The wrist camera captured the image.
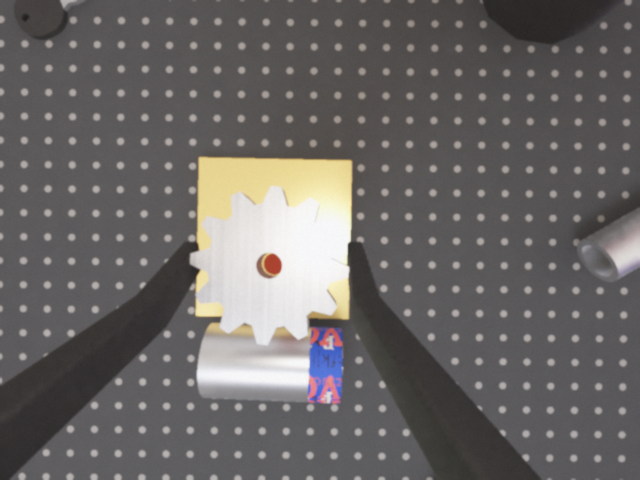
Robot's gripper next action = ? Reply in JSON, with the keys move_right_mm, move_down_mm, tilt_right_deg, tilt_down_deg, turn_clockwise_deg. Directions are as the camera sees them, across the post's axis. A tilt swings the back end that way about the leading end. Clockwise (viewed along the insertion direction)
{"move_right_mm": 0.0, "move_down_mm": 0.2, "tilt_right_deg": 0, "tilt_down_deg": 0, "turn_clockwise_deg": 0}

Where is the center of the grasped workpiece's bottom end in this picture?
(274, 263)

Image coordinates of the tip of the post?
(274, 263)

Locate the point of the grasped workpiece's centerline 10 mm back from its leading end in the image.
(269, 265)

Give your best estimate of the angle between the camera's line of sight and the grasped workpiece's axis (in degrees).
8°

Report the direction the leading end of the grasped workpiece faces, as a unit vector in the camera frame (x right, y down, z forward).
[0.00, -0.01, 1.00]

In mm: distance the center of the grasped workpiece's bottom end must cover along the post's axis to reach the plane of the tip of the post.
Can't tell exactly when looking along the axis: probably 0 to 11 mm. A look from the side would settle it.

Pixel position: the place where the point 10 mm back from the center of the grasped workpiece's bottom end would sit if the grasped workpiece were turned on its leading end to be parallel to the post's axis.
(269, 265)

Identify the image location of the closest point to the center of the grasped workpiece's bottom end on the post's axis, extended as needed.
(274, 263)

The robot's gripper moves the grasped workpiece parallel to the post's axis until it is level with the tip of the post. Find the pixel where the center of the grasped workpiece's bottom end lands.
(274, 263)
